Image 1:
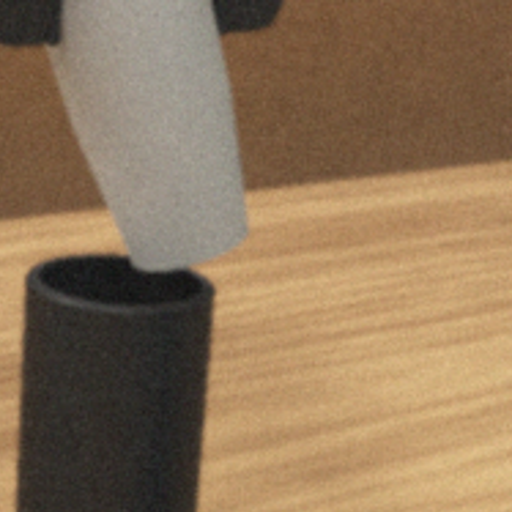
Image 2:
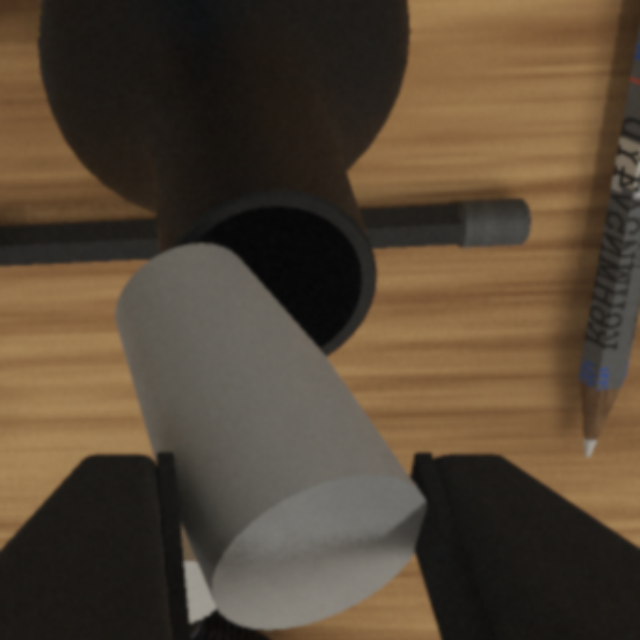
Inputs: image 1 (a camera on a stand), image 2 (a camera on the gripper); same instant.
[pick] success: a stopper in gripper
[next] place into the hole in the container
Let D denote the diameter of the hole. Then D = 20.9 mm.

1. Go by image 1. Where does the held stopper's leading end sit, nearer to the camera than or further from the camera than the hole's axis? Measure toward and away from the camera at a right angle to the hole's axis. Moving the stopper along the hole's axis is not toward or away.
further
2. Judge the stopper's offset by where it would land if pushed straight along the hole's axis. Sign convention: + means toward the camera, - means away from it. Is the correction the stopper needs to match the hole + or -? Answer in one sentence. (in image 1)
The correction is +.
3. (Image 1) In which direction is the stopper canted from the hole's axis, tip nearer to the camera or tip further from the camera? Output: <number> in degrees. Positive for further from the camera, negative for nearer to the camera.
3.1
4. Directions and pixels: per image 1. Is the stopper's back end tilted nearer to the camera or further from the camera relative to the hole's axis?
nearer
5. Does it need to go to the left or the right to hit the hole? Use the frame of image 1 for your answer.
left
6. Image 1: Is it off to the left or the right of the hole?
right
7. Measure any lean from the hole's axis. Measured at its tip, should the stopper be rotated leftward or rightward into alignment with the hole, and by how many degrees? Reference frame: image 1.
Leftward, 19.5°
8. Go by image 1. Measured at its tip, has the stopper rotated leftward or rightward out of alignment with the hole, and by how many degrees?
Rightward, 19.5°
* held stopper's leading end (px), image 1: [190, 245]
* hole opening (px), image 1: [121, 280]
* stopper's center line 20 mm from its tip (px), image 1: [148, 95]
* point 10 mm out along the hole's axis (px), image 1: [126, 202]
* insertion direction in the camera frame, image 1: [-0.09, 0.89, 0.45]
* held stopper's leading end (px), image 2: [182, 301]
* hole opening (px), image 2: [269, 289]
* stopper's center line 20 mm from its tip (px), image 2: [249, 425]
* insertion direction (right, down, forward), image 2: [0.02, -0.61, 0.79]
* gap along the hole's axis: 0.004 m
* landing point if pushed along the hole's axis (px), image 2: [180, 284]
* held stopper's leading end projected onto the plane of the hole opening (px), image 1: [188, 273]
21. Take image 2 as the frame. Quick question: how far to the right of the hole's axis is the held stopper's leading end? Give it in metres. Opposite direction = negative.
-0.010
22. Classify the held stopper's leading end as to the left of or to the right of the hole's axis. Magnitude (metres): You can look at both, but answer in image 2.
0.010 m left
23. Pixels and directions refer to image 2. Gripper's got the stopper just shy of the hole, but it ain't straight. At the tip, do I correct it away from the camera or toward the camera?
Away
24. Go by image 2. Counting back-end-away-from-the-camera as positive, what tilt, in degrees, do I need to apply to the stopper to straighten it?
-12.3 degrees
